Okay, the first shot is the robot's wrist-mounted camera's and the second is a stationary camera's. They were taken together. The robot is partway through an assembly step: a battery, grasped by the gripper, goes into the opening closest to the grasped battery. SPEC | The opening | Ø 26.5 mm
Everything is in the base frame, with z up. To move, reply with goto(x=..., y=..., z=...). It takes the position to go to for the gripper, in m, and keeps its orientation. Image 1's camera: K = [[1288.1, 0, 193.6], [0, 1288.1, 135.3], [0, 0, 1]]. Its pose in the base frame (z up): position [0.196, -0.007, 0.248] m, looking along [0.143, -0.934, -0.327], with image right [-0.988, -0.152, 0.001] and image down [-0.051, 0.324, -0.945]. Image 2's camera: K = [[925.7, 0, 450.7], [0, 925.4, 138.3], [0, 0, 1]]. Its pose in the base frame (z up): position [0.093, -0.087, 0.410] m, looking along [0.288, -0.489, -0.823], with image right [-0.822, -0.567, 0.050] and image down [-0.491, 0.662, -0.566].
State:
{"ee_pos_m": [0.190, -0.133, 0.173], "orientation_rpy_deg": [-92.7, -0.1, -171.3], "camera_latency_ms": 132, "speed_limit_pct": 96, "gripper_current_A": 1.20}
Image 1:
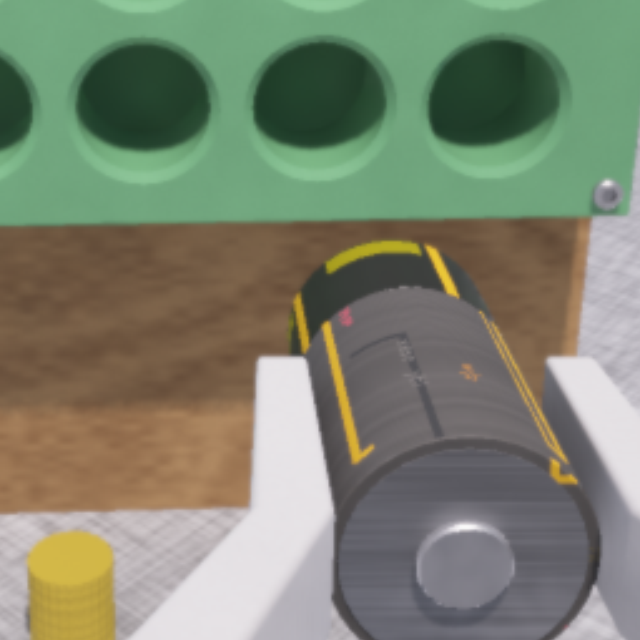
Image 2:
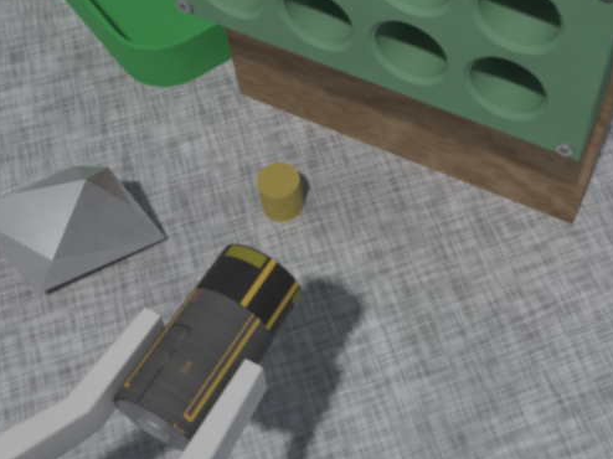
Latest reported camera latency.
132 ms
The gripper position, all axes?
[0.190, -0.133, 0.173]
